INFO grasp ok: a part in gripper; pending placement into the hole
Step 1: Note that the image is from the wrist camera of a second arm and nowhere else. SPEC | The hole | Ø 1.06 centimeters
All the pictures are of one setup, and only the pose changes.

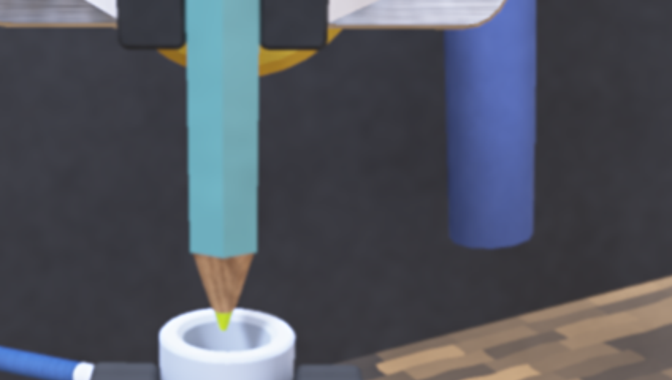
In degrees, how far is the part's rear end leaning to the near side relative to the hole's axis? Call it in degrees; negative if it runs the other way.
0
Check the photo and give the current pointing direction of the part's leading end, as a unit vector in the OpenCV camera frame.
[0.00, 0.91, 0.42]

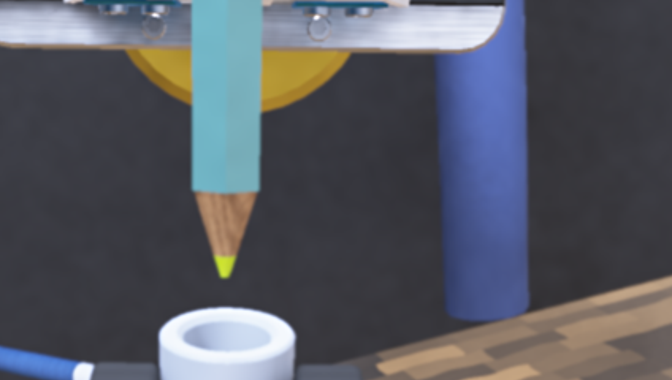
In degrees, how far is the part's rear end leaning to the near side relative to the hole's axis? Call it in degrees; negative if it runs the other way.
-6
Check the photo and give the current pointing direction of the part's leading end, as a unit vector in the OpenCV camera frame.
[-0.01, 0.95, 0.32]

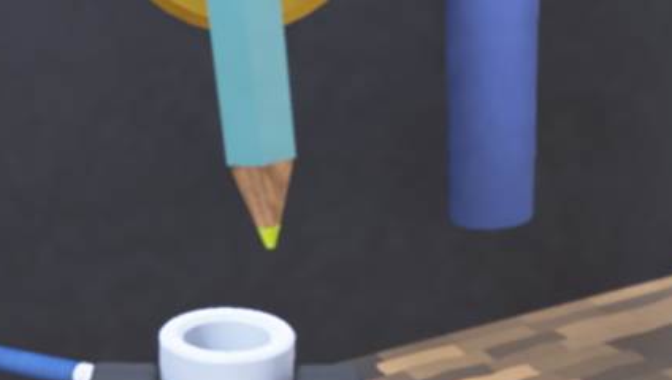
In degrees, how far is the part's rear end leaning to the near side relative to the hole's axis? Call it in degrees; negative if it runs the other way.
0
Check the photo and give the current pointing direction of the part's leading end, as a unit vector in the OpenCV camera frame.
[0.12, 0.90, 0.42]
